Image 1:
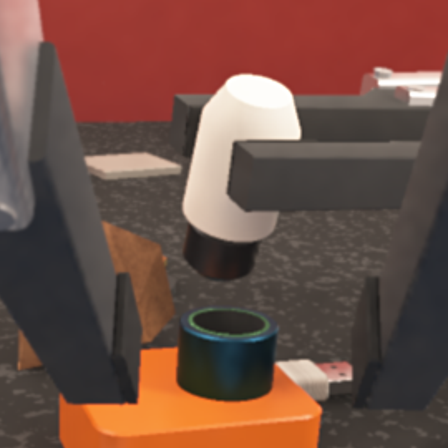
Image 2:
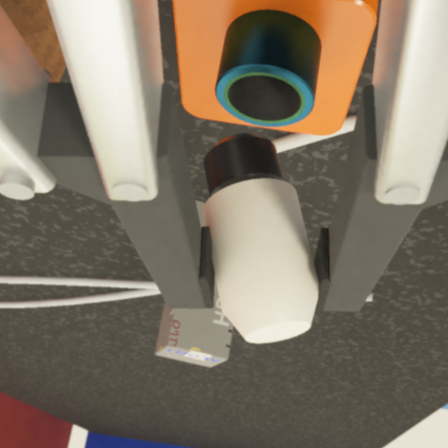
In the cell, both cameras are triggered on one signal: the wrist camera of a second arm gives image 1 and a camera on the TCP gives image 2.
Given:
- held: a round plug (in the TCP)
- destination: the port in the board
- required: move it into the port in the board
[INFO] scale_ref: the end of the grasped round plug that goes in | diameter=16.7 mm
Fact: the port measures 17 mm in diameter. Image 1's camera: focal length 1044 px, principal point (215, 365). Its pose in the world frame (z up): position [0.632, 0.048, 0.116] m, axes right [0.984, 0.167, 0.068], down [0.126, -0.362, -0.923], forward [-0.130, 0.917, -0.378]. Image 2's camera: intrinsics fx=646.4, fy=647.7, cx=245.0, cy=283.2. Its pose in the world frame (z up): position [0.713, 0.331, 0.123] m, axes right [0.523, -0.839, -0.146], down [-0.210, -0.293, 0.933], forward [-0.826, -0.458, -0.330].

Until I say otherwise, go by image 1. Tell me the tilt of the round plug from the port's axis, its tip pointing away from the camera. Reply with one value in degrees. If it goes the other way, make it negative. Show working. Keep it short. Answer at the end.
If it were straight, the round plug would be seen about 73° from end-on
It's seen about 56° from end-on
Its back end leans 73 - 56 = 17° towards the camera, so its tip points away from the camera
Answer: 17
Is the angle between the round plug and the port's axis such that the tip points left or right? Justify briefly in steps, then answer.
Tip at (216, 266)
30 mm back along its center line: (244, 150)
If it were straight, that would be at (226, 133)
The difference has a component of 20.0 px right
At about 4.69 px/mm, that's 20.0 / 4.69 = 4.3 mm
Its back end leans asin(4.3 / 30) = 8° that way, so its tip points left
Answer: left
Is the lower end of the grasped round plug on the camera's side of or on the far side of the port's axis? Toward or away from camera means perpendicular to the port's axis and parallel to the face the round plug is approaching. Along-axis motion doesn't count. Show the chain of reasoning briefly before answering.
Image 1: tip at (216, 266), port at (229, 322)
Image 2: tip at (238, 148), port at (264, 99)
Let g be the gap along the axis, d the offset away from image 1's camera, and s the offset to the right in image 1
s ≈ -3.8 mm
In image 1 it looks 12.4 mm out along the axis: 0.94 g + 0.34 d = 12.4
In image 2 it looks -4.1 mm across the axis (right is positive): -0.94 d + 0.34 s = -4.1
Solving: g = 12.1 mm, d = 3.0 mm
Answer: far side
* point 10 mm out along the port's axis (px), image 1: (232, 280)
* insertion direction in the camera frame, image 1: [-0.07, 0.92, 0.38]
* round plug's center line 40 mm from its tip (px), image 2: (274, 315)
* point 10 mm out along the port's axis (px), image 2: (258, 136)
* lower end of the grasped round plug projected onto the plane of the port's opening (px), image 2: (245, 102)
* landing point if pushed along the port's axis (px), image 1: (213, 316)
